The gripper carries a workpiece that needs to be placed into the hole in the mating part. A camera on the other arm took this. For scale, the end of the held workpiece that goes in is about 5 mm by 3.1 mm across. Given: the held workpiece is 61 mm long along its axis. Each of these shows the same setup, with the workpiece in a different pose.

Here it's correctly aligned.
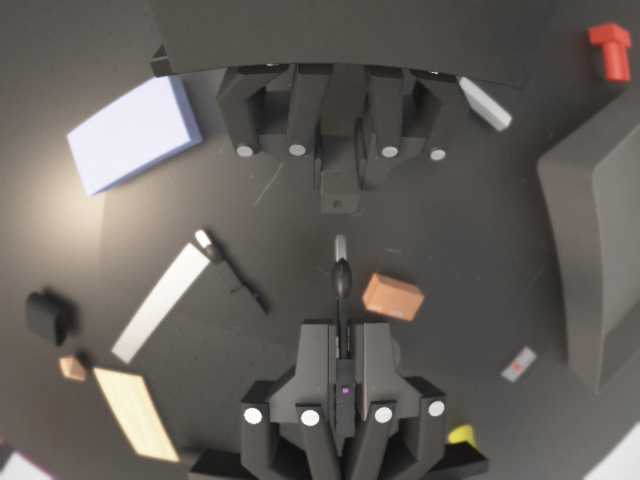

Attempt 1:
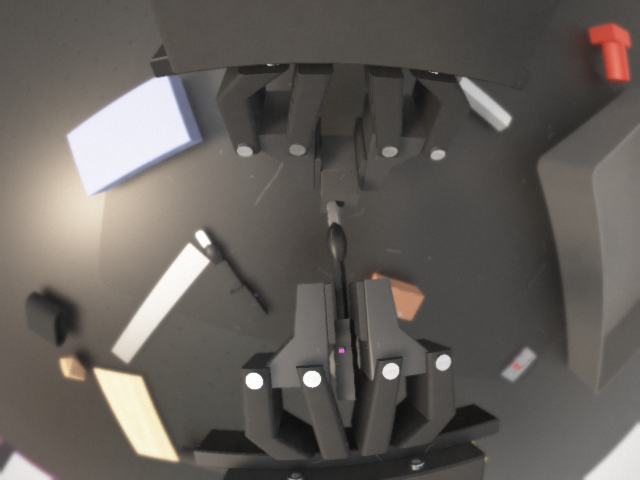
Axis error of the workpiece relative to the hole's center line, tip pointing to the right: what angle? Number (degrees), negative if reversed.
-4

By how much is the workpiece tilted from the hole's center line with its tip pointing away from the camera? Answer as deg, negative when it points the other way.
-1

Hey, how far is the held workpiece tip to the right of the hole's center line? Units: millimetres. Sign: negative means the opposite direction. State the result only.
-2.1
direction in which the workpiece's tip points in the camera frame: [-0.07, -0.94, 0.33]
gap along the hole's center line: 0.2 mm

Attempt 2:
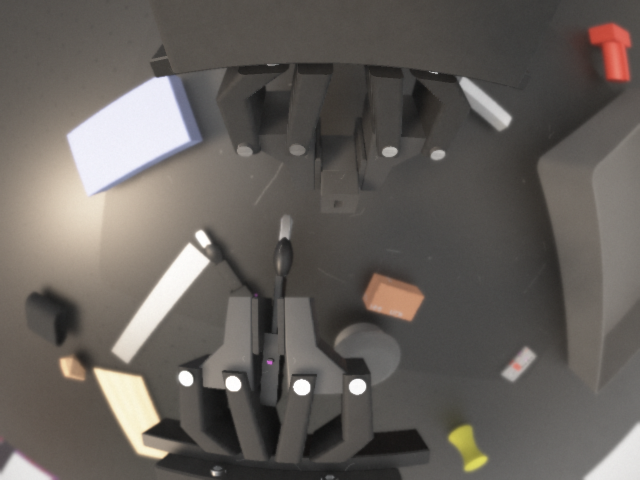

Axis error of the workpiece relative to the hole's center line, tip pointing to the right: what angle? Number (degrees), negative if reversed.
5

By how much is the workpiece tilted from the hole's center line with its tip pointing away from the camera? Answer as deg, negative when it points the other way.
-7

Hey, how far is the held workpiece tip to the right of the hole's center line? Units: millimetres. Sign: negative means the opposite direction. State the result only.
-17.2
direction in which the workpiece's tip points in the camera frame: [0.08, -0.97, 0.22]
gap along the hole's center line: 3.9 mm

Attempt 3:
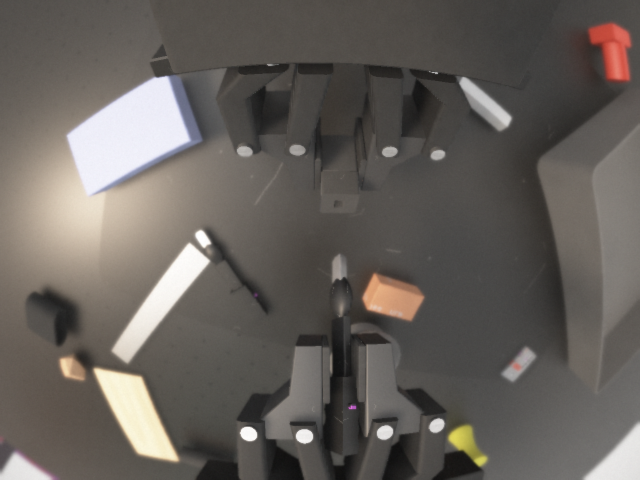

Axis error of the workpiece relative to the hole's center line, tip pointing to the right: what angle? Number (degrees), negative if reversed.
1

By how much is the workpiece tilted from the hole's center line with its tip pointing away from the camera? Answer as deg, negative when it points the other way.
6

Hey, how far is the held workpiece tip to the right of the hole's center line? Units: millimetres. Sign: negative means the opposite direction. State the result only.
-0.3
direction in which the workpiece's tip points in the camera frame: [0.01, -0.91, 0.42]
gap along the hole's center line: 17.2 mm

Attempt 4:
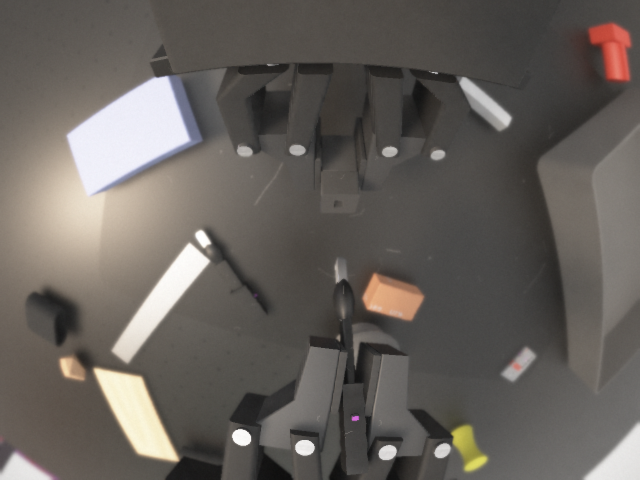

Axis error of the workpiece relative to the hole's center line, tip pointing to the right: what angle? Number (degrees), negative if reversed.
-3

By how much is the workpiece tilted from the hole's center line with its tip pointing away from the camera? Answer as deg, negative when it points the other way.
13

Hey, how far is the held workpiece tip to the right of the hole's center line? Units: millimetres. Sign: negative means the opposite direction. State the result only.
-0.2
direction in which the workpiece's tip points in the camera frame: [-0.04, -0.84, 0.54]
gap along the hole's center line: 19.6 mm

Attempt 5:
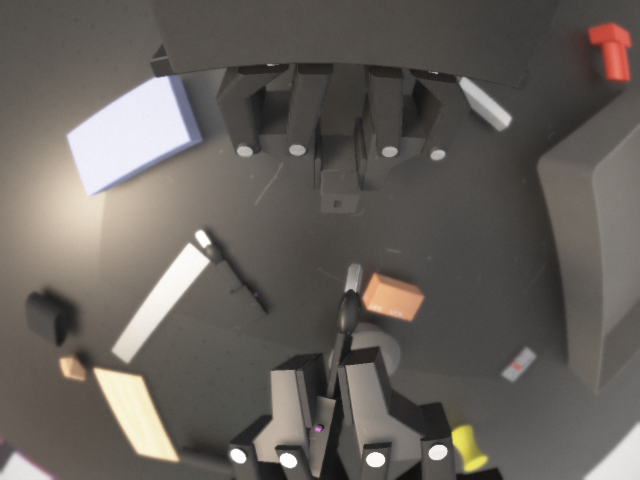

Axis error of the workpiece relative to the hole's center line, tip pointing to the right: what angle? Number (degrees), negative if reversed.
11

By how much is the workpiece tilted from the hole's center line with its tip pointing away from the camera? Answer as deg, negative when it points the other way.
1

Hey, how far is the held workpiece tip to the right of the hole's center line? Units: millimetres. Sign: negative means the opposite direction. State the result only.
4.7
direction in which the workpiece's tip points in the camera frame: [0.19, -0.93, 0.33]
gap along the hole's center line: 22.7 mm

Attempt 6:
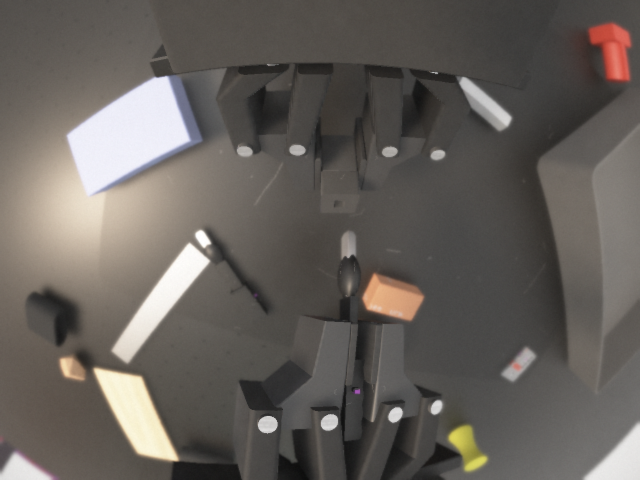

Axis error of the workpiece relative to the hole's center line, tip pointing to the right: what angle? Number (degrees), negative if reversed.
2

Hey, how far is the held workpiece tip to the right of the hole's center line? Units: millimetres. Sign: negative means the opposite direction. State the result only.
2.8
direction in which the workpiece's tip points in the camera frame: [0.04, -0.94, 0.33]
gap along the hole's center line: 11.6 mm

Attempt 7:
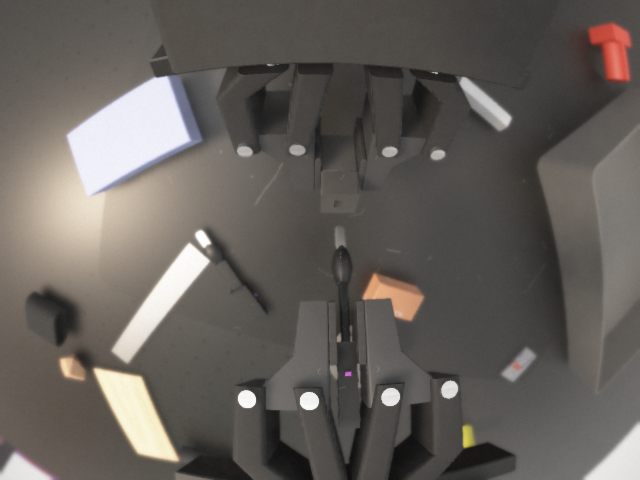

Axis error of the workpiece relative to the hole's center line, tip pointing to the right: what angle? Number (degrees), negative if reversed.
-1

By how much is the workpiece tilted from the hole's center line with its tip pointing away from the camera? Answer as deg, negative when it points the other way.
10

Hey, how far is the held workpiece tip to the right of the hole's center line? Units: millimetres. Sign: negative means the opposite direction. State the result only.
-0.1
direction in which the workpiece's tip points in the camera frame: [-0.02, -0.87, 0.50]
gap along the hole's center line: 8.1 mm
